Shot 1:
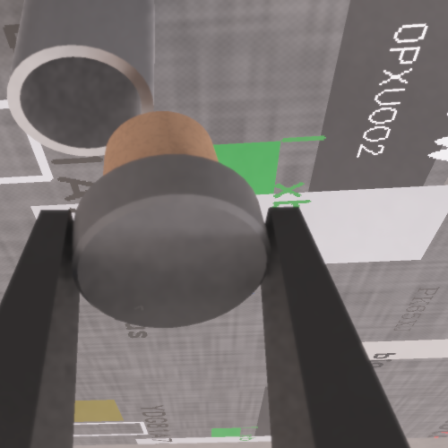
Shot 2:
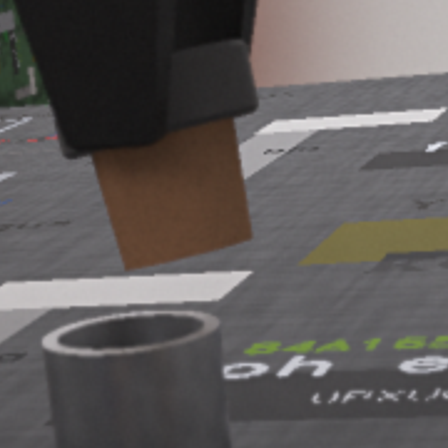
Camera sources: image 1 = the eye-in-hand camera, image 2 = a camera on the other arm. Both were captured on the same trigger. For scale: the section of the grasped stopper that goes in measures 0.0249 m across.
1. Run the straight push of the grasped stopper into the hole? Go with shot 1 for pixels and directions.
No. Swing the grasped stopper's rear end 3° left and 10° farther from the camera, pivoting on its leading end. Shift the grasped stopper 16.9 mm left and 3.8 mm closer to the camera. Then push it straight in.
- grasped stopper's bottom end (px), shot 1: x=159, y=158
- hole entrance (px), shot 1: x=81, y=106
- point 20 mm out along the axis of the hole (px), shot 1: x=74, y=180
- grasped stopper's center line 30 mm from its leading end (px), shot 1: x=171, y=264
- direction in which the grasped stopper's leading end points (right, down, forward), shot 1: [-0.07, -0.75, 0.65]
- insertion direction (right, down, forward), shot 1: [0.00, -0.86, 0.51]
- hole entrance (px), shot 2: x=130, y=331
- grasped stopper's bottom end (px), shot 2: x=188, y=254
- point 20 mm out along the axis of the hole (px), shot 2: x=117, y=211
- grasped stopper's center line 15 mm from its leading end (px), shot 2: x=168, y=166
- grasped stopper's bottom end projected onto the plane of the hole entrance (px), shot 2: x=194, y=308
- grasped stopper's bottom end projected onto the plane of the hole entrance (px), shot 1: x=159, y=125
